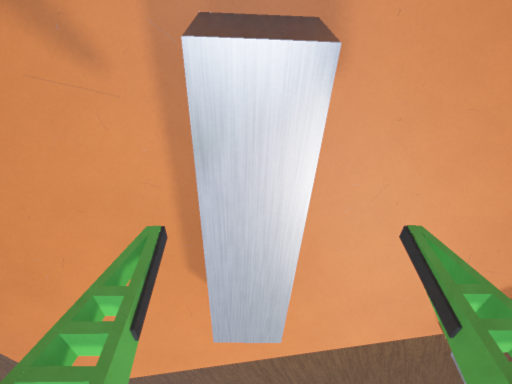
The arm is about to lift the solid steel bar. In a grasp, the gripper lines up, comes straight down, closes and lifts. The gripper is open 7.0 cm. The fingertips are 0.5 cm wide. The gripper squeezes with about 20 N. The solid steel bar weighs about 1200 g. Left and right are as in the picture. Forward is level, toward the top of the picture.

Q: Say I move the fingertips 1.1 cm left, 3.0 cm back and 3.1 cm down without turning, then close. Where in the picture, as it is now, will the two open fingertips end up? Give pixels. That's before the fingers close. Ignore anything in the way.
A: (169, 227) and (328, 227)

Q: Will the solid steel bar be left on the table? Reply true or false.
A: false

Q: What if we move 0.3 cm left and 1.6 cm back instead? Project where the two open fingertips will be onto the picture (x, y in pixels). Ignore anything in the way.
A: (166, 265) and (376, 264)

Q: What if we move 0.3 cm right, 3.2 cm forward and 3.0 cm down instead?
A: (178, 85) and (406, 86)

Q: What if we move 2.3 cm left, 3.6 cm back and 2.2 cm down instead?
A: (138, 252) and (302, 252)
